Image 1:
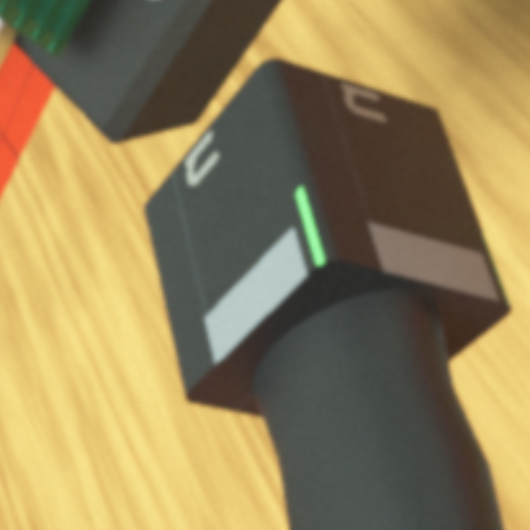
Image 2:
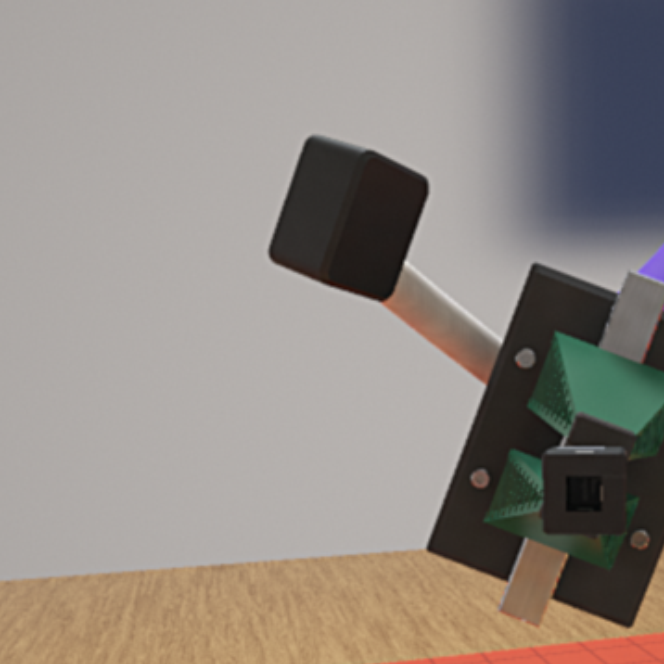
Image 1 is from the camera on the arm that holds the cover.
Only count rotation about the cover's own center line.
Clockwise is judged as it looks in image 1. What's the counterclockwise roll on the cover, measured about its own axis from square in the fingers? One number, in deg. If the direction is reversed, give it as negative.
-21

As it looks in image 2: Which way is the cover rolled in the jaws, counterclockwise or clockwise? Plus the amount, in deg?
counterclockwise, 21°

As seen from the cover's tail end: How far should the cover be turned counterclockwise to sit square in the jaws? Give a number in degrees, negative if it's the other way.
21
